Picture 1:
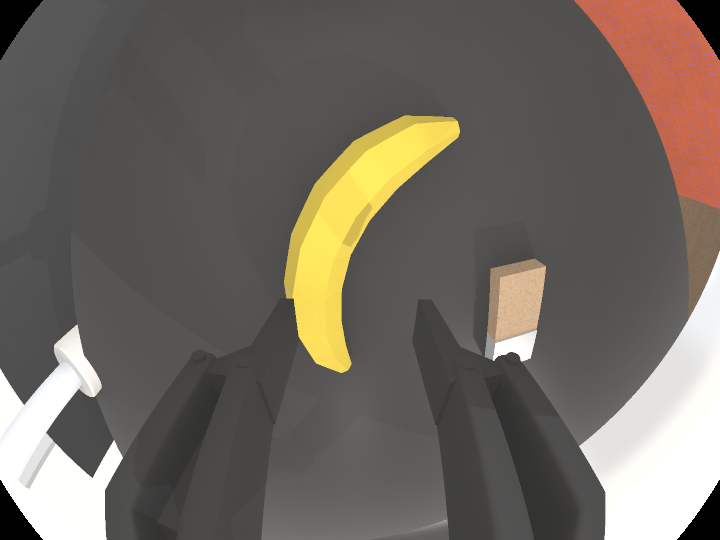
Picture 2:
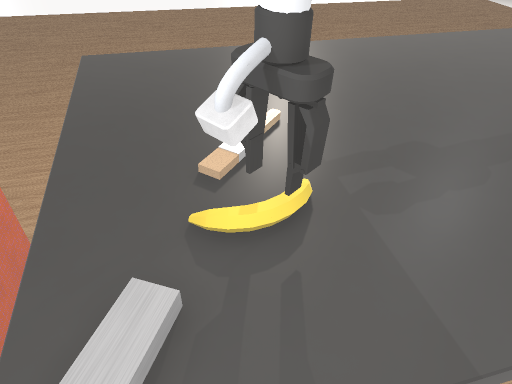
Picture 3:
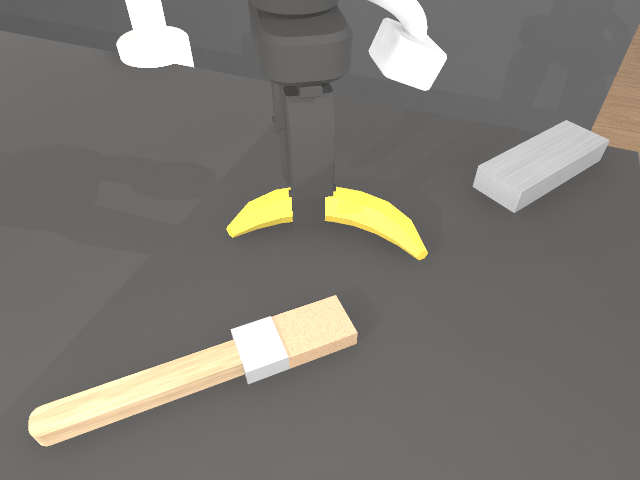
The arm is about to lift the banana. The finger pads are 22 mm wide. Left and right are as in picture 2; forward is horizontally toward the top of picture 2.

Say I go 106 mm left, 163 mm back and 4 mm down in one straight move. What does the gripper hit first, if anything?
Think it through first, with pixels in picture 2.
Path of the gripper's tip: (273, 179) to (138, 314)
Height above the table: 36 mm to 32 mm
Nothing is in the way.
Answer: Nothing
